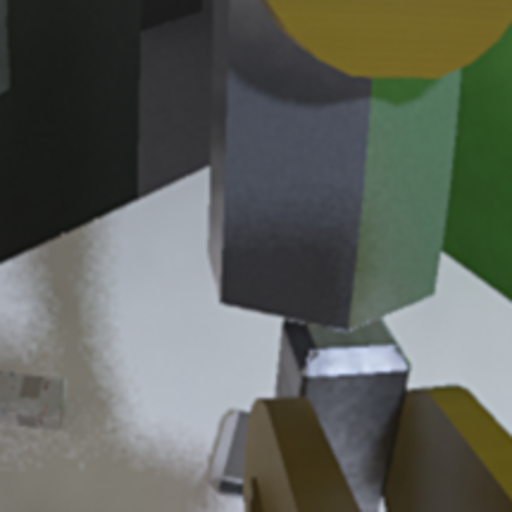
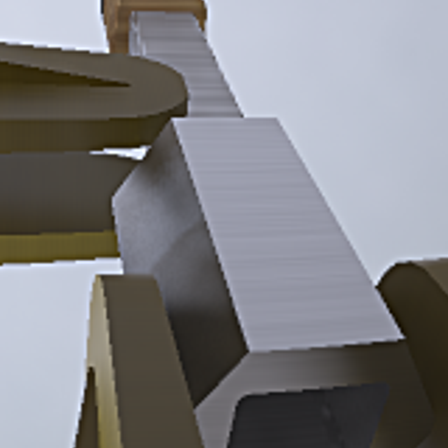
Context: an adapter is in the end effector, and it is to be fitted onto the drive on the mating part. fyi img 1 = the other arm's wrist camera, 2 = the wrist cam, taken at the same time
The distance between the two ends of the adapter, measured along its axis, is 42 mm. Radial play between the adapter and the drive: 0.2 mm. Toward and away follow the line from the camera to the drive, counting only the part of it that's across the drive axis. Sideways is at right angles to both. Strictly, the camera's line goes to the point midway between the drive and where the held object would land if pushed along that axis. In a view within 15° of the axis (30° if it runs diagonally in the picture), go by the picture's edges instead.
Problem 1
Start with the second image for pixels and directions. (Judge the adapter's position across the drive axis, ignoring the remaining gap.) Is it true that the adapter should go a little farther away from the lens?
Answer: Yes
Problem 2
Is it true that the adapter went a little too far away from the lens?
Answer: No
